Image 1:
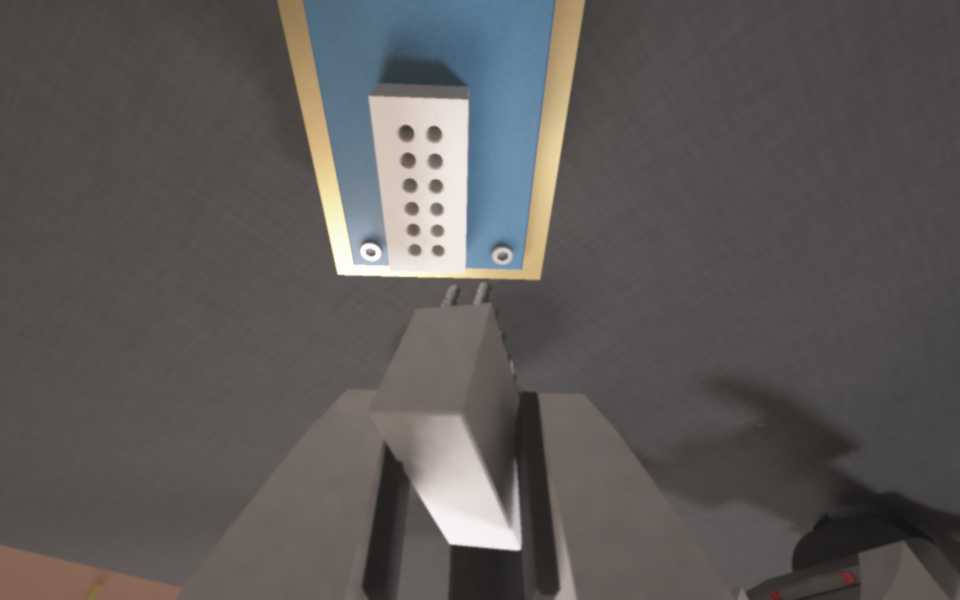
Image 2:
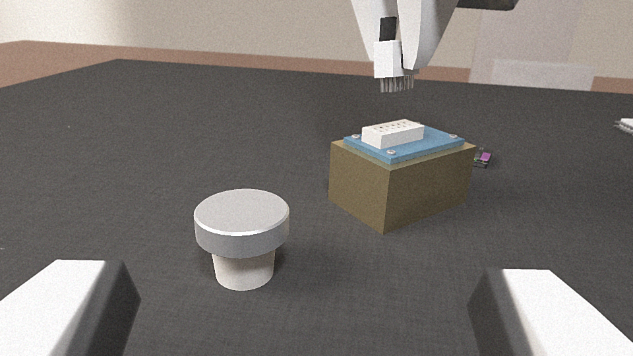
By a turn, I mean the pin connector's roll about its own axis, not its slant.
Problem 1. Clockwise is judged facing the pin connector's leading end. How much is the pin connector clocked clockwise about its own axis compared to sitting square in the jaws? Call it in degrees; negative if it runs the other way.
+17
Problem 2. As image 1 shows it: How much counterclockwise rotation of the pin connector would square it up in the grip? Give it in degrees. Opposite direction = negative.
-17
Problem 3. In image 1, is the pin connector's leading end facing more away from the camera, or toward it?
away
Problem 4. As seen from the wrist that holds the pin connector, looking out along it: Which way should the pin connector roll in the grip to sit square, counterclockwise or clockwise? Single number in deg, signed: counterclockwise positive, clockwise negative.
-17
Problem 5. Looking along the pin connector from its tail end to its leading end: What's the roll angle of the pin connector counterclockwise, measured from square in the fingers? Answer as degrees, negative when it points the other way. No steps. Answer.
+17
